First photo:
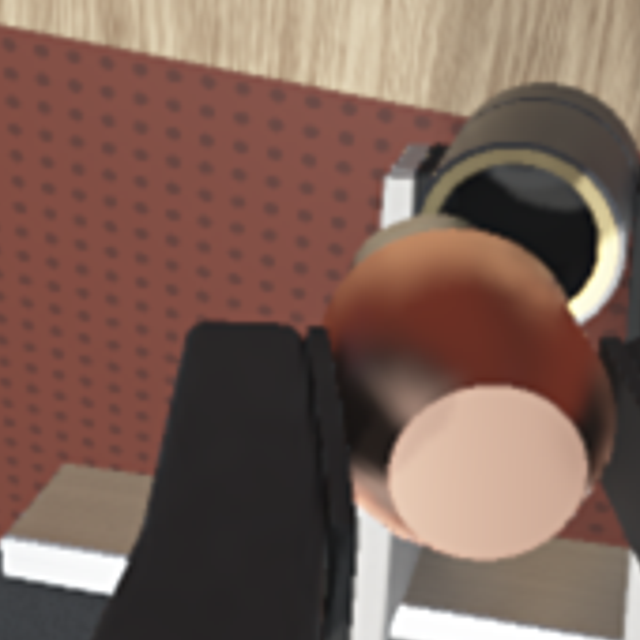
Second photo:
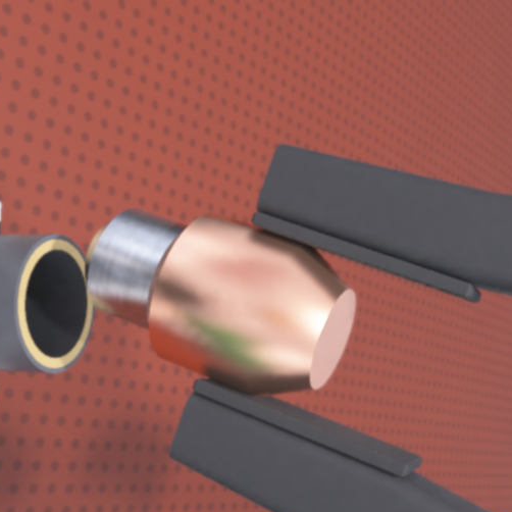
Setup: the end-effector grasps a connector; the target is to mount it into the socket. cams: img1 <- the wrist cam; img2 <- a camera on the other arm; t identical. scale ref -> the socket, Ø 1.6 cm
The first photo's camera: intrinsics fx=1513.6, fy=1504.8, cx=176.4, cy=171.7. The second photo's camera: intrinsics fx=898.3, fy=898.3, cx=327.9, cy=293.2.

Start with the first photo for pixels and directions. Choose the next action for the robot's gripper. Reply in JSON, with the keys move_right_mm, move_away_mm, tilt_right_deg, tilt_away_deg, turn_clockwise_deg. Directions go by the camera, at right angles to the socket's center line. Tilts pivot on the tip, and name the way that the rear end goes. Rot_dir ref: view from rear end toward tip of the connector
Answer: {"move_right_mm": 6.0, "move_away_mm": -4.0, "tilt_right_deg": -17, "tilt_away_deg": 7, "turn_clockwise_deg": 0}
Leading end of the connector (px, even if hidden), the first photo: (424, 283)
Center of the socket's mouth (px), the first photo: (515, 241)
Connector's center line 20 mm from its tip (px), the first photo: (456, 378)
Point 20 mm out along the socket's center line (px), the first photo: (482, 321)
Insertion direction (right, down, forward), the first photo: [0.34, -0.30, 0.89]
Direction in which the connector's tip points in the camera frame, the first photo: [0.03, -0.31, 0.95]
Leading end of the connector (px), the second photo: (108, 255)
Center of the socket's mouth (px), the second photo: (57, 303)
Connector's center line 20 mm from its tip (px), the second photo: (231, 301)
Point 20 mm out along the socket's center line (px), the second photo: (182, 305)
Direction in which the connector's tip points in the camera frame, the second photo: [-0.90, -0.32, 0.29]
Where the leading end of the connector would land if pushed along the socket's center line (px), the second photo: (52, 255)
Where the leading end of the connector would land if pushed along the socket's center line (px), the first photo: (442, 249)
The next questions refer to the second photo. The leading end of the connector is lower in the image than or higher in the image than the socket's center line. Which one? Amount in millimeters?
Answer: 7.1 mm higher
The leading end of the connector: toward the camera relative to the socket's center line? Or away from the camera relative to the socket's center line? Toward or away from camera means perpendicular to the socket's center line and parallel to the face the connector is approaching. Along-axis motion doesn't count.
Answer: Toward
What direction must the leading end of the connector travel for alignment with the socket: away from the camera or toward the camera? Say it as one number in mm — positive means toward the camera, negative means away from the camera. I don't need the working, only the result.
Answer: -1.3
